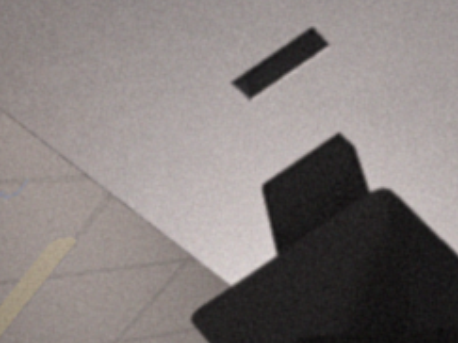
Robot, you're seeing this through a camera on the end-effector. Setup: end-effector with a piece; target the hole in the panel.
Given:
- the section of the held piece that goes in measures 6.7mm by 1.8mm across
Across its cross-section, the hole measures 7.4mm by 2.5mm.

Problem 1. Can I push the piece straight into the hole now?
Yes. It's lined up and straight, so guide it straight in.

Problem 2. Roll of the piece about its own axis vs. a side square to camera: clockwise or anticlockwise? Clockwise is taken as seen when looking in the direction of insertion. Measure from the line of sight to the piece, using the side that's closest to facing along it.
anticlockwise

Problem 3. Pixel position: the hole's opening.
(281, 64)

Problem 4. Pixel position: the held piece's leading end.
(307, 164)

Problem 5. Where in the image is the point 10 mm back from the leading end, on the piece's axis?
(340, 280)

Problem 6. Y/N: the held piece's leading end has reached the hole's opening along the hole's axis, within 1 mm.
no

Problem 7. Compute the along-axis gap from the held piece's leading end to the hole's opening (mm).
10.3

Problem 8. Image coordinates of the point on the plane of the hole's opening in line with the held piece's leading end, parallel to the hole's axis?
(280, 67)
